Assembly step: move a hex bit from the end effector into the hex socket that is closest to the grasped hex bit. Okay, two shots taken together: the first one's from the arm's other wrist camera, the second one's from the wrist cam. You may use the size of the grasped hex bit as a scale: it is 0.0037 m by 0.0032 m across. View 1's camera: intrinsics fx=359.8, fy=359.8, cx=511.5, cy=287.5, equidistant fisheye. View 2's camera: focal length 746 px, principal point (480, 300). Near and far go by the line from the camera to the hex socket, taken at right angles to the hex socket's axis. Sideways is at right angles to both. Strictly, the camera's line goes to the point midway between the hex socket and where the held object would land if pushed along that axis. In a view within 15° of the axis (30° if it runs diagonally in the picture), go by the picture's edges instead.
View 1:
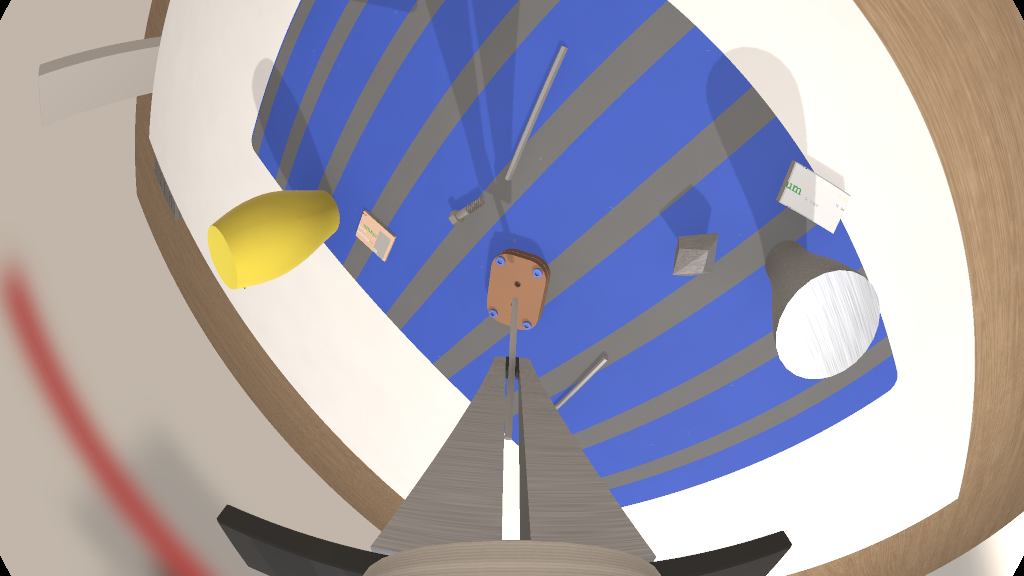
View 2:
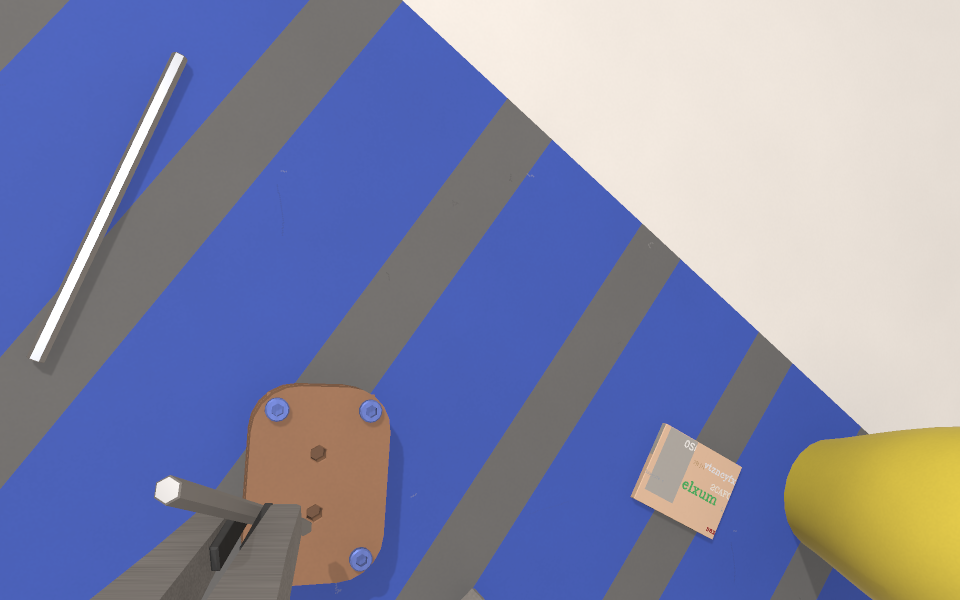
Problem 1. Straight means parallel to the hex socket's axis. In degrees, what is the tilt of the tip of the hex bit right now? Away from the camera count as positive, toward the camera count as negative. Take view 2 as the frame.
+27.9°
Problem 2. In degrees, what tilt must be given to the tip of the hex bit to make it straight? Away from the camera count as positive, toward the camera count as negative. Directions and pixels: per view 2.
-27.9°
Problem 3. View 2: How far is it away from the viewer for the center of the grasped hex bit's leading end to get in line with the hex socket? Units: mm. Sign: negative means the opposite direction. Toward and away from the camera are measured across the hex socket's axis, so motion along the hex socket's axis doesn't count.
+3.1
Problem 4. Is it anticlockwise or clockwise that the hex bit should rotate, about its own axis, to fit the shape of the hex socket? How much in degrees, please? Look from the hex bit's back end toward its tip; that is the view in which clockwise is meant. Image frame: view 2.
0.0°
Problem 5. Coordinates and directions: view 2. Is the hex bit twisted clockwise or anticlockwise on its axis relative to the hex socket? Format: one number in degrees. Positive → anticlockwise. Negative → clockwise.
0.0
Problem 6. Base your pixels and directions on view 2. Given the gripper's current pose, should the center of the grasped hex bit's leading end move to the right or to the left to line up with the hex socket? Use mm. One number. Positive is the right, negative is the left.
+3.4
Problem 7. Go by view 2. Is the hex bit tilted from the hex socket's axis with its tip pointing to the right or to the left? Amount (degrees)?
Right, 8.1°
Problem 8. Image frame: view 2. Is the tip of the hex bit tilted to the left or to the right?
The tip is tilted to the right.
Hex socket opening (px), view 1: (517, 284)
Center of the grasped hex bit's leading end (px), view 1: (515, 299)
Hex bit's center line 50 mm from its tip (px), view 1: (510, 384)
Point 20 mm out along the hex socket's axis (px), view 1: (502, 300)
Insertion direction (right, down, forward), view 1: [0.39, -0.43, 0.82]
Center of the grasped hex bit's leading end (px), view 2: (304, 527)
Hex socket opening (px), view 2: (314, 513)
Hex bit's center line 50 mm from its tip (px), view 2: (233, 507)
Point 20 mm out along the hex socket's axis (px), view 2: (330, 537)
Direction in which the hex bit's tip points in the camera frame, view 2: [0.00, 0.35, 0.94]
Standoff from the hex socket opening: 14.1 mm
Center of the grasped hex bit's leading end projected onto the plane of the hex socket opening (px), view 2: (295, 511)
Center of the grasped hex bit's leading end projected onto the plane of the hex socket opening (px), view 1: (524, 287)
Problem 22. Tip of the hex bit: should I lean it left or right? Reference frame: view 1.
Right.
